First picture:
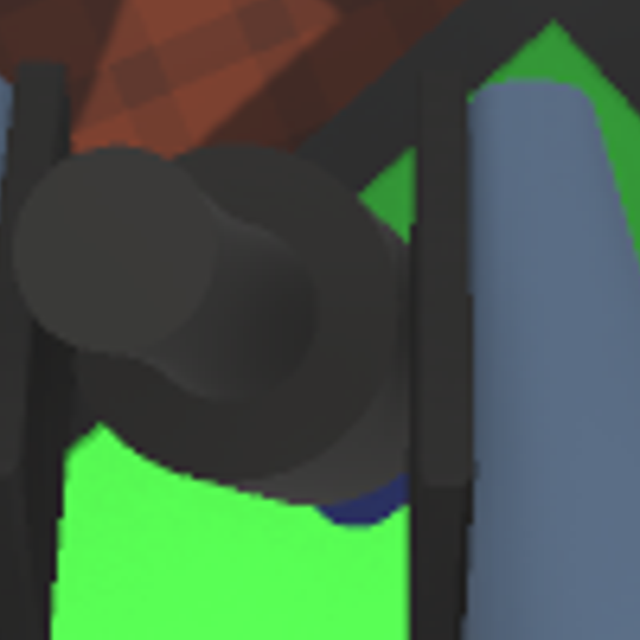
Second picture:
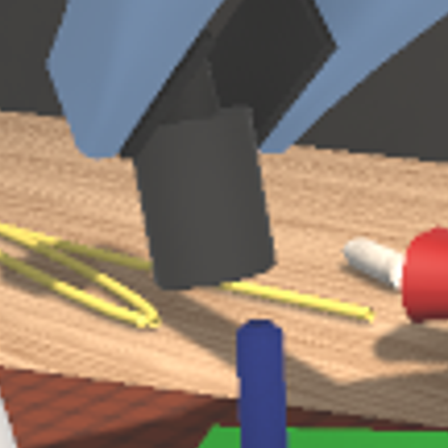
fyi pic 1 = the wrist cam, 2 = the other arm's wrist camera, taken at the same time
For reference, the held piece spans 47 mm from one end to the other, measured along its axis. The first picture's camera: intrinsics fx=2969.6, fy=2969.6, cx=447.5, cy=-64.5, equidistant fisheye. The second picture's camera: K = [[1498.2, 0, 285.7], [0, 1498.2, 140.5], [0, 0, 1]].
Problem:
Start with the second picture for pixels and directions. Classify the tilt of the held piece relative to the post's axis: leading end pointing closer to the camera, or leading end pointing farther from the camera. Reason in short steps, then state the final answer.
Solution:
If it were straight, the held piece would be seen about 77° from end-on
It's seen about 80° from end-on
Its tail end leans 80 - 77 = 3° farther from the camera, so its leading end points closer to the camera
Answer: Closer
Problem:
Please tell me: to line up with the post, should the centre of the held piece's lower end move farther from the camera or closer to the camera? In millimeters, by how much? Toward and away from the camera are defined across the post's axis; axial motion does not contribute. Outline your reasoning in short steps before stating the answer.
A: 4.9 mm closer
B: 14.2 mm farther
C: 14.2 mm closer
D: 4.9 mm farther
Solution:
Leading end at (216, 274), post at (258, 323)
Gap along the axis ≈ 6.0 mm
Pushed straight on, it lands at (218, 316)
Its miss has a component of 9.0 px farther from the camera
Scale that way ≈ 1.82 px/mm
Offset = 9.0 / 1.82 = 4.9 mm
Answer: A
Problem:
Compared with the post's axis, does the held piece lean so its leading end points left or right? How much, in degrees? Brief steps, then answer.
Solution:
Leading end at (216, 274)
20 mm back along its center line: (191, 137)
If it were straight, that would be at (209, 135)
The difference has a component of 18.2 px left
At about 7.12 px/mm, that's 18.2 / 7.12 = 2.6 mm
Its tail end leans asin(2.6 / 20) = 7° that way, so its leading end points right
Answer: Right, 7 degrees
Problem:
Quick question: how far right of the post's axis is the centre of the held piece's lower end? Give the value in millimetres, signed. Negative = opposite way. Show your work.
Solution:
Leading end at (216, 274), post at (258, 323)
Gap along the axis ≈ 6.0 mm
Pushed straight on, it lands at (218, 316)
Its miss has a component of 40.1 px left
Scale that way ≈ 7.08 px/mm
Offset = 40.1 / 7.08 = 5.7 mm
Answer: -5.7
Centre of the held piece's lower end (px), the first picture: (313, 357)
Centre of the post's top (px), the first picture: (353, 475)
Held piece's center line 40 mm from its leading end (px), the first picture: (149, 268)
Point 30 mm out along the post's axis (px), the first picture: (296, 505)
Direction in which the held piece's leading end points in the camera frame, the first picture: [0.14, 0.24, 0.96]
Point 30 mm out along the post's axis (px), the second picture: (249, 110)
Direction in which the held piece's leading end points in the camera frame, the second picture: [0.17, 0.98, 0.10]
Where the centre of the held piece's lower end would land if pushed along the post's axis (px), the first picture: (324, 356)
